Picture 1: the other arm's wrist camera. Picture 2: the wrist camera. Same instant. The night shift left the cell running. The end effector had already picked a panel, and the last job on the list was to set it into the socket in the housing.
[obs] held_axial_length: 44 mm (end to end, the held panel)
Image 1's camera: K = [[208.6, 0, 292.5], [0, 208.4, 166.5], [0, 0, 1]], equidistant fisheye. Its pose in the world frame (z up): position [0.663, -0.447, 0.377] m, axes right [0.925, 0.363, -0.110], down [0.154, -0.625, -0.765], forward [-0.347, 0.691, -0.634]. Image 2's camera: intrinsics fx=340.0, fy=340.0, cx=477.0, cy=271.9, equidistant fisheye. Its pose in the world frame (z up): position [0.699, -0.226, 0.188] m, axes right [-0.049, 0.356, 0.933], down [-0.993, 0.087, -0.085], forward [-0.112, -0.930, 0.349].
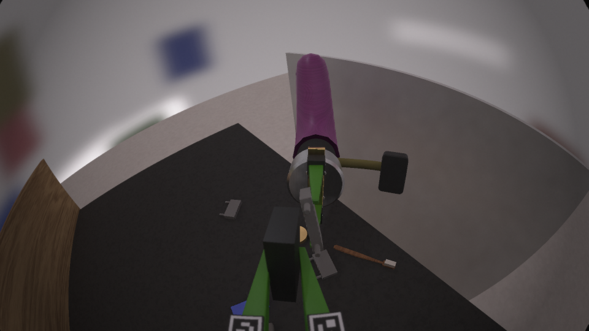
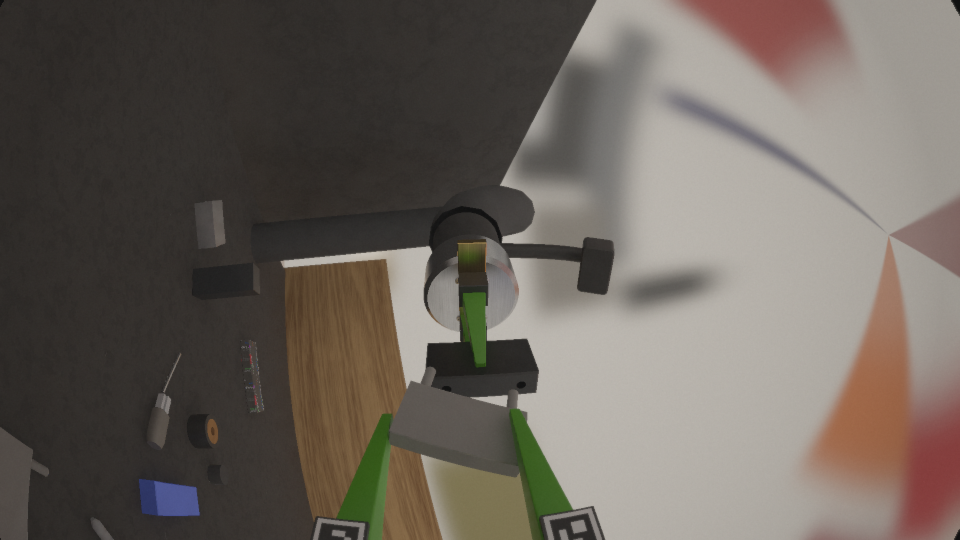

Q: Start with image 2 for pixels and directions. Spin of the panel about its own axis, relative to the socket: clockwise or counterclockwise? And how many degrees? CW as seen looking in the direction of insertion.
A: 13.7° clockwise
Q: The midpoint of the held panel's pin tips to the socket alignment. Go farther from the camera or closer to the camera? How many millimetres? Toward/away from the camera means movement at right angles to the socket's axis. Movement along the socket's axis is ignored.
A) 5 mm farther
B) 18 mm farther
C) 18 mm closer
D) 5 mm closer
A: B
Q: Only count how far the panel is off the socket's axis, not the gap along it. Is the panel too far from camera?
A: No
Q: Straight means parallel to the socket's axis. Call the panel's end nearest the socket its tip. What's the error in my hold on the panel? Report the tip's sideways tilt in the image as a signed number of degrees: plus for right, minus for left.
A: 13.1°
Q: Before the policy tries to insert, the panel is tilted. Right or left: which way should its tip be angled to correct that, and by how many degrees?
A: Left, 13.1 degrees
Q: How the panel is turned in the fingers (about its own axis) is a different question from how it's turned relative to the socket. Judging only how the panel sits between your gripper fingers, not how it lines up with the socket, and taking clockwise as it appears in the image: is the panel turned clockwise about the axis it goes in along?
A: Yes
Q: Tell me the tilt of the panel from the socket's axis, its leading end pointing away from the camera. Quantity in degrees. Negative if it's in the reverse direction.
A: -2.4
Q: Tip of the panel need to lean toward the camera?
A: No
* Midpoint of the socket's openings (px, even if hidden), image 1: (288, 239)
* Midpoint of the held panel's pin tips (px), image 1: (312, 235)
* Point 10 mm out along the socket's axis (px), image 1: (289, 230)
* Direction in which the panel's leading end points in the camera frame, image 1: [-0.05, 0.19, -0.98]
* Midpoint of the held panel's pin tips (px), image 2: (472, 381)
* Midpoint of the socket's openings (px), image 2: (484, 387)
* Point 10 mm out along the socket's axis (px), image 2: (486, 400)
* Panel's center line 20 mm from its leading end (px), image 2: (465, 412)
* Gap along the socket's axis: 14 mm
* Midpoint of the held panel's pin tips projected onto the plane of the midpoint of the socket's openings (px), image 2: (470, 363)
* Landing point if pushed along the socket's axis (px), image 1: (312, 248)
